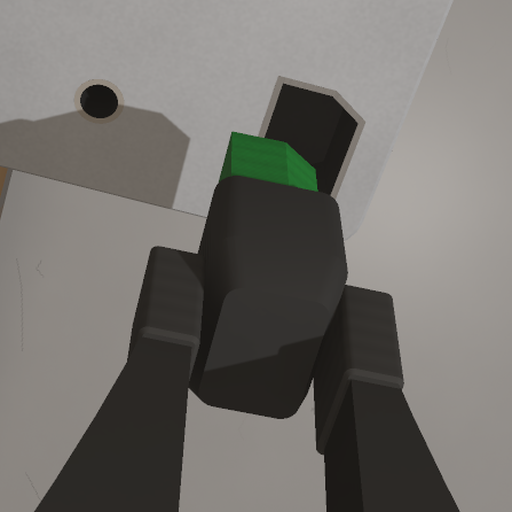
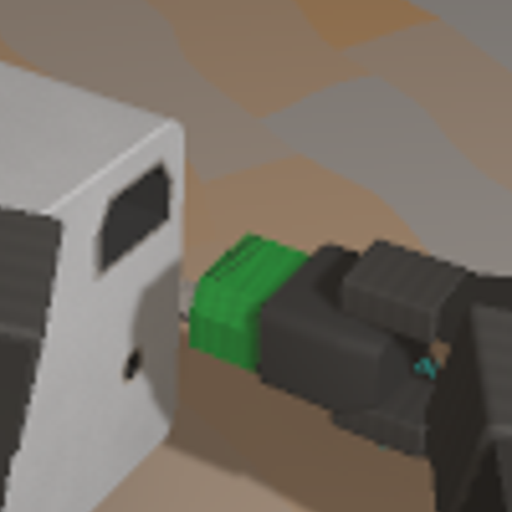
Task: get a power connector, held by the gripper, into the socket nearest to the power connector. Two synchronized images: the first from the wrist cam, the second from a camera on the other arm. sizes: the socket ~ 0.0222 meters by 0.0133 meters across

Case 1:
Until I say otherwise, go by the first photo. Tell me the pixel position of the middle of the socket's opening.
(302, 154)
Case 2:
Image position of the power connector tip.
(258, 204)
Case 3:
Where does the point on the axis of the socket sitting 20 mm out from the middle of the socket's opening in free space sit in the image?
(306, 223)
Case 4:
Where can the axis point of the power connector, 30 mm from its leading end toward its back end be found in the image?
(261, 331)
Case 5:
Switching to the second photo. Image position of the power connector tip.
(223, 283)
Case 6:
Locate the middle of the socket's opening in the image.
(135, 213)
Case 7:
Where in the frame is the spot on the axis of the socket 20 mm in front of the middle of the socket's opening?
(232, 249)
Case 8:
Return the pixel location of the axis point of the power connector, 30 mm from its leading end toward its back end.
(378, 343)
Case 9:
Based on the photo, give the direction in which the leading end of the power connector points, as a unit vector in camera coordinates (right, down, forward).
[-0.83, -0.28, 0.49]
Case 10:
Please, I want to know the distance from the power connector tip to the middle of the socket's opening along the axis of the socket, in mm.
19 mm
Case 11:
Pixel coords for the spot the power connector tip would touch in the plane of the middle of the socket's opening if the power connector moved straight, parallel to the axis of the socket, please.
(134, 249)
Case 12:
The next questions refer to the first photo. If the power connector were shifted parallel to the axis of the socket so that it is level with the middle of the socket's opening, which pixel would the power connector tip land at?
(258, 141)
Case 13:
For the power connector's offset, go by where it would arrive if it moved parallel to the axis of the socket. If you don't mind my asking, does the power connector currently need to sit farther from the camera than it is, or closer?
farther
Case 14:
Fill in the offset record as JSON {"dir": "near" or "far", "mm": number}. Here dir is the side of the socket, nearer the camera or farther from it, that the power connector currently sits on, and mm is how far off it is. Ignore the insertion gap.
{"dir": "near", "mm": 3}
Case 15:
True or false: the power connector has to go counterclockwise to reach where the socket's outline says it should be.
False.
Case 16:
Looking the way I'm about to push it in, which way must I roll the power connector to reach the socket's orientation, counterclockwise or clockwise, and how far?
Clockwise, 3°.
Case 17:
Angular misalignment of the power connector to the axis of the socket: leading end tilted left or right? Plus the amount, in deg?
Left, 1°
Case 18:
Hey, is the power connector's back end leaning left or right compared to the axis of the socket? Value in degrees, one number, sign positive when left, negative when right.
-1
